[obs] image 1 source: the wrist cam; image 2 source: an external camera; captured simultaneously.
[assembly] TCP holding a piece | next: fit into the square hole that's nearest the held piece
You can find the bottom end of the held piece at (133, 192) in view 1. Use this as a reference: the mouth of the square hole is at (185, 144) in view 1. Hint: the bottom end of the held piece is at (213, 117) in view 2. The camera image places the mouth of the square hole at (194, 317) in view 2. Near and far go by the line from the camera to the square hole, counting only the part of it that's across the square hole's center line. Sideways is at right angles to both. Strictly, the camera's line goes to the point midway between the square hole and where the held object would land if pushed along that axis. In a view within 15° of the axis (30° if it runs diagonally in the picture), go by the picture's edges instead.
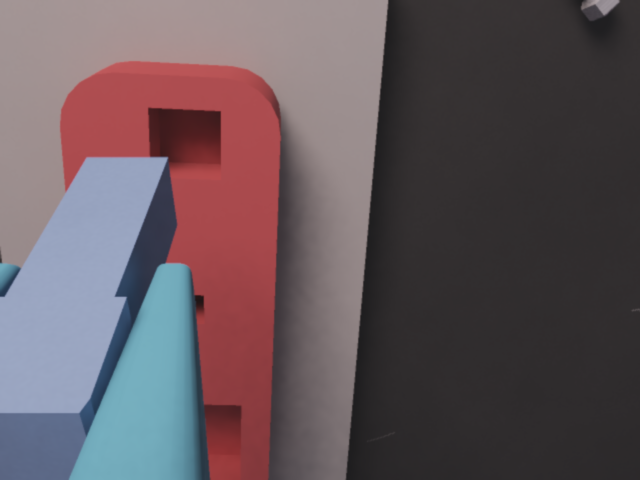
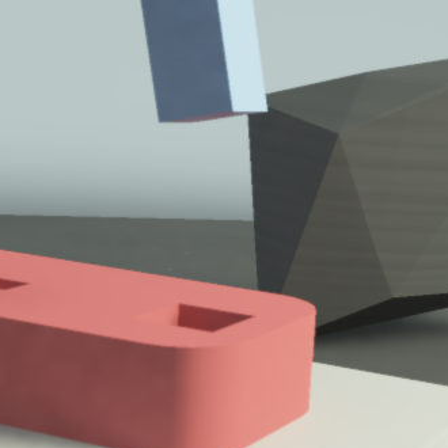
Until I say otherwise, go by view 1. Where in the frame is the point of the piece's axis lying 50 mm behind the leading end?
(35, 418)
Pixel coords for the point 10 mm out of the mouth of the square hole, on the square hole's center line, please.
(178, 156)
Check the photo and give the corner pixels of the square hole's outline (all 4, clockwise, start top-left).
(147, 107), (220, 111), (220, 180), (150, 177)
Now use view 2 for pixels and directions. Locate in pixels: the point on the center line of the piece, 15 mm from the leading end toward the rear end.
(200, 24)
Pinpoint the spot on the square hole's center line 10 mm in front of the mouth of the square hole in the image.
(197, 259)
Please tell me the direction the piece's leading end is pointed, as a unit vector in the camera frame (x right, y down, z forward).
[0.13, 0.98, 0.16]
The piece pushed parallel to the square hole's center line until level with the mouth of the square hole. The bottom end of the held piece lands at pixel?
(205, 312)
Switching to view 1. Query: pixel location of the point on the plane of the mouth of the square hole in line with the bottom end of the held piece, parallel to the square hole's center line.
(165, 145)
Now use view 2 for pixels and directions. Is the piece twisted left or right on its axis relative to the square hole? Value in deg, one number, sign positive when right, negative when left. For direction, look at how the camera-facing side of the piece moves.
+4
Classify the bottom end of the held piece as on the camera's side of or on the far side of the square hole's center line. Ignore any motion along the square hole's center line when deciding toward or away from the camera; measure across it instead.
far side
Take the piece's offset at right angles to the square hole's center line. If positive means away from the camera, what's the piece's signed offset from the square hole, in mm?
+4 mm
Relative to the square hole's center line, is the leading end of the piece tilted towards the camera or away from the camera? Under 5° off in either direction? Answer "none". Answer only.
towards
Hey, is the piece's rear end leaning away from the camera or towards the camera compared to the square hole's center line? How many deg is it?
away, 8°
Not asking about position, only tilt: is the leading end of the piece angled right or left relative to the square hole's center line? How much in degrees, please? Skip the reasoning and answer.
right, 11°
